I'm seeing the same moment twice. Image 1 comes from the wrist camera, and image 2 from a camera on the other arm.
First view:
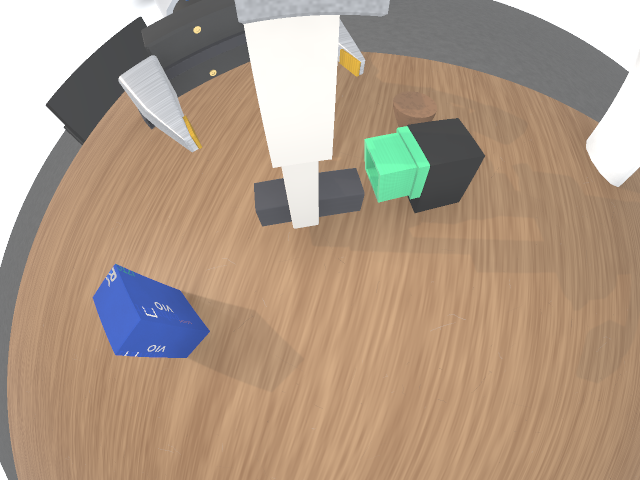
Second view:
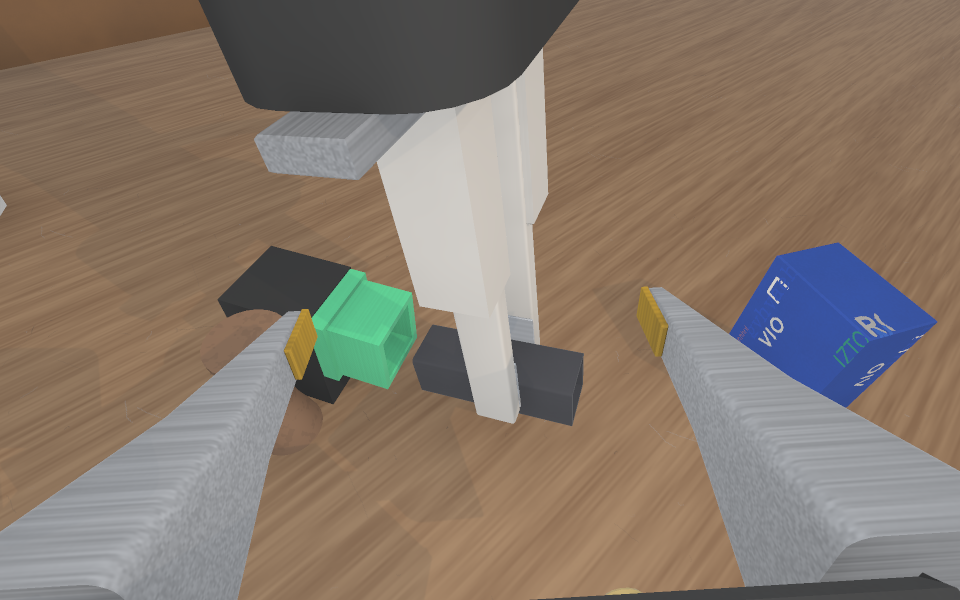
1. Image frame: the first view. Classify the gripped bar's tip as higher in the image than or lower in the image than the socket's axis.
lower
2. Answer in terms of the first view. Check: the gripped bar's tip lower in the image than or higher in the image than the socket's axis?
lower
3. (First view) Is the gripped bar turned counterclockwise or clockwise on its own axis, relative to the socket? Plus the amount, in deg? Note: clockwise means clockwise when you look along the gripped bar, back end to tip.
0°
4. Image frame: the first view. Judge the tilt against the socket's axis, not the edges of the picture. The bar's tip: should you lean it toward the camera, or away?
toward
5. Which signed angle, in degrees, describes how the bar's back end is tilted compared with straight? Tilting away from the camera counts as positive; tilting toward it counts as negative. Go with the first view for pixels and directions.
-7°
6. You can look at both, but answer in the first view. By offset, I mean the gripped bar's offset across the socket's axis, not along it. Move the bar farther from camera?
No
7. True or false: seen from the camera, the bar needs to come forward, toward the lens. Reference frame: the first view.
True
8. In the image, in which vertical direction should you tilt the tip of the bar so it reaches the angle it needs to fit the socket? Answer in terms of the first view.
Up
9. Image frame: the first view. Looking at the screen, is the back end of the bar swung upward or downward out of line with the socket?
upward
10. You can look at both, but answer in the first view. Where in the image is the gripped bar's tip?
(358, 189)
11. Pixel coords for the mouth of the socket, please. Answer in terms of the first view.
(371, 171)
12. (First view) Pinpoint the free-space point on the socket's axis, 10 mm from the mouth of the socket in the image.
(355, 175)
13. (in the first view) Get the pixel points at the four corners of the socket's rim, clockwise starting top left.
(366, 146), (378, 174), (376, 195), (366, 169)
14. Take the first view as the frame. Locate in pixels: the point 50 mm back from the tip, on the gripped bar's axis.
(276, 201)
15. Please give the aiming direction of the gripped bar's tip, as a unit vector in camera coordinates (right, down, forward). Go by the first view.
[0.98, -0.17, 0.08]
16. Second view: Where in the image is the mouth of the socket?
(399, 341)
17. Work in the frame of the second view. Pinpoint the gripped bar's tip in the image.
(427, 357)
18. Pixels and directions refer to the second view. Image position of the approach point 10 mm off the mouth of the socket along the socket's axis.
(423, 348)
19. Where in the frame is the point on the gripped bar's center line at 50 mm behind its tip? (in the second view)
(547, 383)
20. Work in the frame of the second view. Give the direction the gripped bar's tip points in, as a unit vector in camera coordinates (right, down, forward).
[-0.93, -0.15, 0.33]
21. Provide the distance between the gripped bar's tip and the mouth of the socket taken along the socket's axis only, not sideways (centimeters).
0.97 cm
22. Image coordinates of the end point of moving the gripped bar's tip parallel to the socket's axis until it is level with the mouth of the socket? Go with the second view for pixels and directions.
(406, 350)
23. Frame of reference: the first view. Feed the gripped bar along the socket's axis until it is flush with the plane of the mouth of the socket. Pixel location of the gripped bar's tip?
(373, 186)
